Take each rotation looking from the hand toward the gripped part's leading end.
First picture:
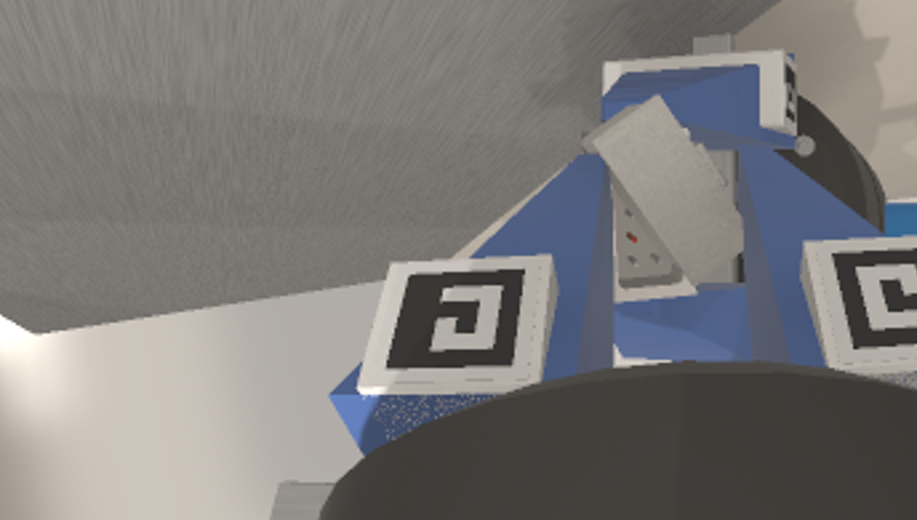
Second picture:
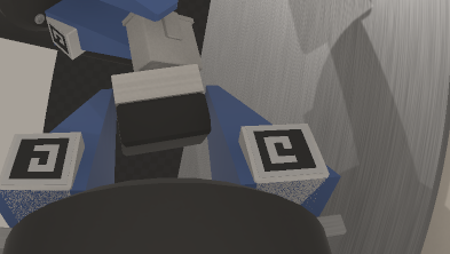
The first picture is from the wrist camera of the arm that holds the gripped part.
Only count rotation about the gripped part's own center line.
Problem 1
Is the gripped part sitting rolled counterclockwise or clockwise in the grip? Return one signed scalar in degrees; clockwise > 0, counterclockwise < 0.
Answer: -31.8

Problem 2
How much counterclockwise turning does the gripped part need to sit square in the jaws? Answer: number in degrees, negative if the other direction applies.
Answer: -31.8
